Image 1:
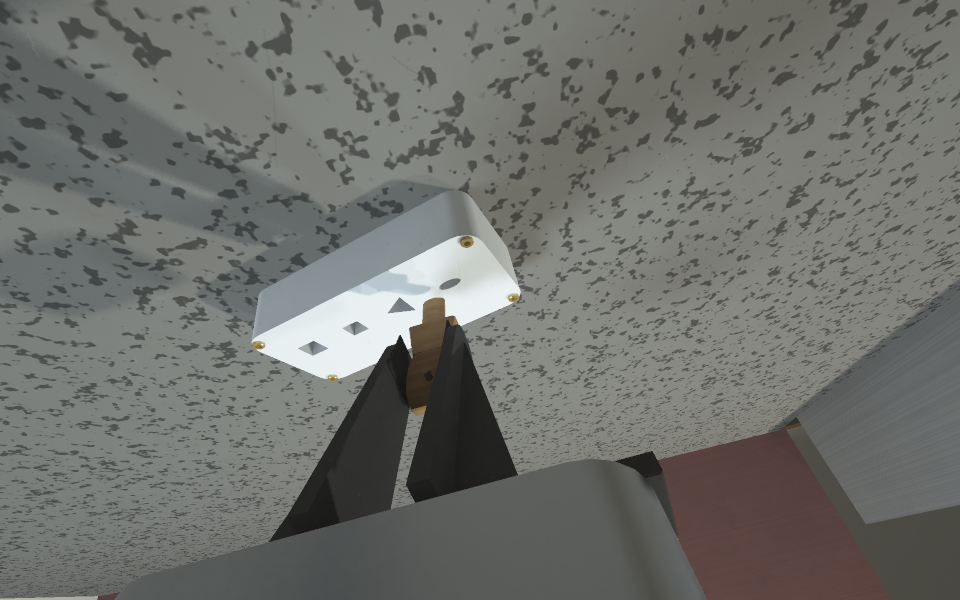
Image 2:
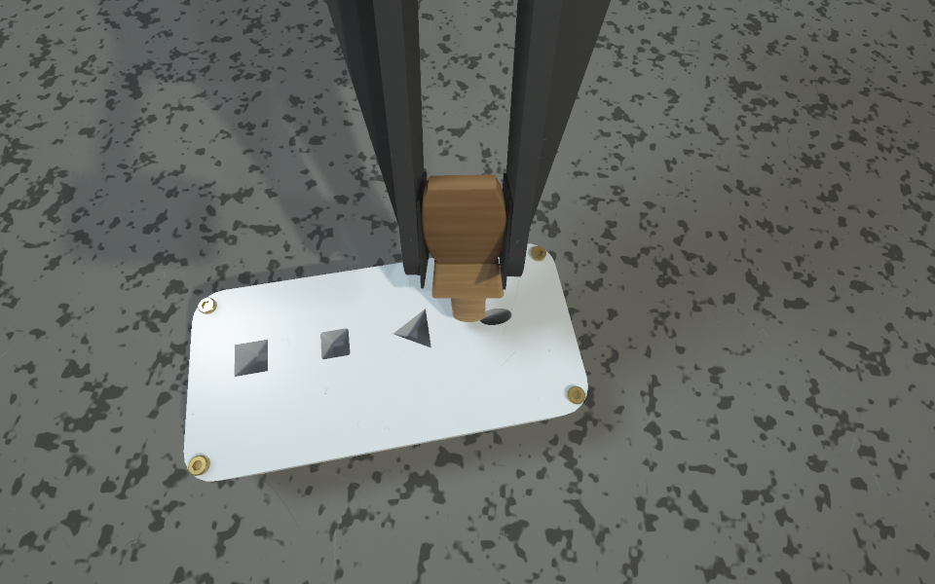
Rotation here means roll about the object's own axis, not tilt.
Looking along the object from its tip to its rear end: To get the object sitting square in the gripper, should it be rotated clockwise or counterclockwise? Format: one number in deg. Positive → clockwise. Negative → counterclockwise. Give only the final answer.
0
